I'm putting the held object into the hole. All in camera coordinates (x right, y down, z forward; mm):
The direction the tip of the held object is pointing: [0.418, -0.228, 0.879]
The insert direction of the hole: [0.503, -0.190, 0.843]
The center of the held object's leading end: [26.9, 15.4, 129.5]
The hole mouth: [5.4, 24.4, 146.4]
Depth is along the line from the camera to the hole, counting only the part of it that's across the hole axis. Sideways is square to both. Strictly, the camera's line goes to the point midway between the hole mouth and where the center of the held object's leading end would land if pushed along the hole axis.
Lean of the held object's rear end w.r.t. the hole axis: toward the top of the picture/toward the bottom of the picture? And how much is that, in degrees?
down, 5°
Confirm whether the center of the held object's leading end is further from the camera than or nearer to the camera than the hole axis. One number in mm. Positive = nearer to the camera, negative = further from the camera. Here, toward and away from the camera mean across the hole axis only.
27.3
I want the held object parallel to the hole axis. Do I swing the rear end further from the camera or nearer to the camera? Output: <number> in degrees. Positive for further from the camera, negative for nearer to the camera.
3
